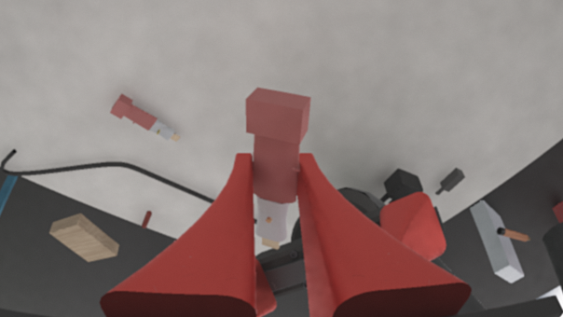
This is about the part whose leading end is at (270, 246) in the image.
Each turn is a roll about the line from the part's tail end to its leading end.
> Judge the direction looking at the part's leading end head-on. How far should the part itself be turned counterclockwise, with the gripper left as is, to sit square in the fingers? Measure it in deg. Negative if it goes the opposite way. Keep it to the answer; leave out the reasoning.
-23
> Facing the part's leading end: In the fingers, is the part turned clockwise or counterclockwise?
Counterclockwise
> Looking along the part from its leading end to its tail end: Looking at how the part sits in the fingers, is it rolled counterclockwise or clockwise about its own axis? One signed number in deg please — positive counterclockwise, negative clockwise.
+23
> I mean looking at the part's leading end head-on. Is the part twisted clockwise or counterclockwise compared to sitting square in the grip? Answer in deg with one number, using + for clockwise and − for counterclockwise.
-23
